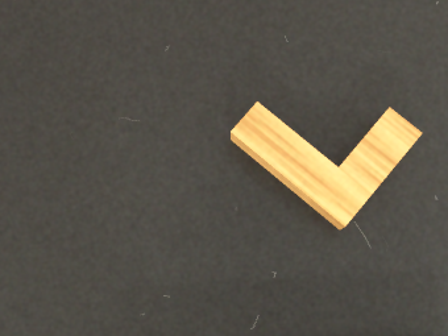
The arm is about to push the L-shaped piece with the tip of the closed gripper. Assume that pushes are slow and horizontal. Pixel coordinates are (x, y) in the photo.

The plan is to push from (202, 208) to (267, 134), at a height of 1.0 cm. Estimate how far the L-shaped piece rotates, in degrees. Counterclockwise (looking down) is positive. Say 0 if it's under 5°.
-17
